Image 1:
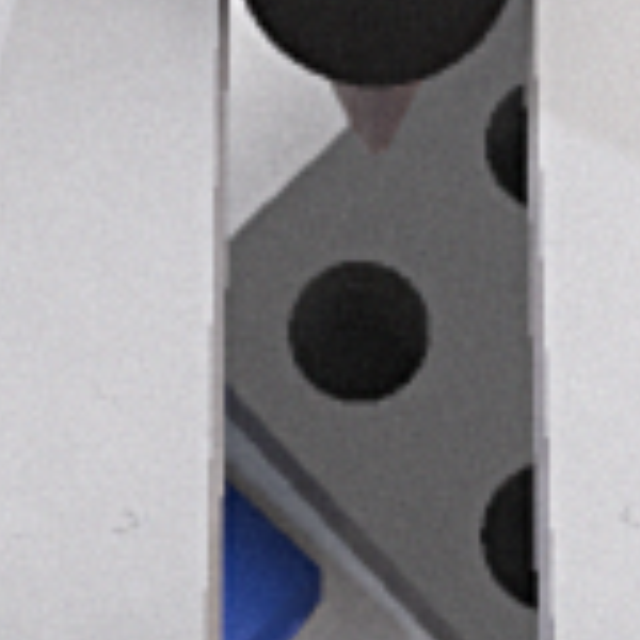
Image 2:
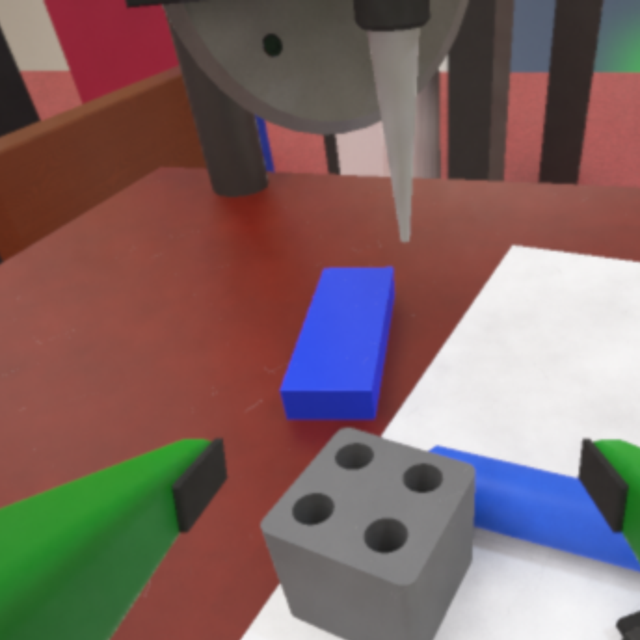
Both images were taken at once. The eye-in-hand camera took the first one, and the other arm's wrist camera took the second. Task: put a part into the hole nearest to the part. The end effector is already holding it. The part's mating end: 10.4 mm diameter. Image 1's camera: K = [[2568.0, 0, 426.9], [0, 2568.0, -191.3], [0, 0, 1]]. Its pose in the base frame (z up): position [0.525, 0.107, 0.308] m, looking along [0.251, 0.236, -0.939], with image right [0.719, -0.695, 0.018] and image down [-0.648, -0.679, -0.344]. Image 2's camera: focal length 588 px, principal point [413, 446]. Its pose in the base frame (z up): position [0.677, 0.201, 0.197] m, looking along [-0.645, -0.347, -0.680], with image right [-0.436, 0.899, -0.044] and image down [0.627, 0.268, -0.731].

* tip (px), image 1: [375, 140]
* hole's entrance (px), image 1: [359, 331]
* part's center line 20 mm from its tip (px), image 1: [375, 66]
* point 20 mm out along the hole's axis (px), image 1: [357, 298]
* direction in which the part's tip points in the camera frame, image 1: [-0.02, 0.34, 0.94]
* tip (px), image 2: [405, 240]
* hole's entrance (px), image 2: [422, 477]
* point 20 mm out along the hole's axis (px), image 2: [420, 434]
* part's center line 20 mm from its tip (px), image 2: [400, 153]
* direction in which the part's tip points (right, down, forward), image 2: [0.05, 0.73, 0.68]
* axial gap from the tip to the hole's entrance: 84.7 mm
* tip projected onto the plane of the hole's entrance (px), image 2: [418, 479]
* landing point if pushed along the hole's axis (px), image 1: [375, 330]

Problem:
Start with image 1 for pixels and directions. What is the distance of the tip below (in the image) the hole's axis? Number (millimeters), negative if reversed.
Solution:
-0.1

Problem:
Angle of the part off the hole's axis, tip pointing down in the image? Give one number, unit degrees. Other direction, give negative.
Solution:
0

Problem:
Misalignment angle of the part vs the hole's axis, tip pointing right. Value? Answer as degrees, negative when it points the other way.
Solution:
0

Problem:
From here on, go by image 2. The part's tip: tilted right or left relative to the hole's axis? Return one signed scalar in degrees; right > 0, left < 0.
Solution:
0

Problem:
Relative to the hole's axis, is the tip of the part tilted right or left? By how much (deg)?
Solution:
0°
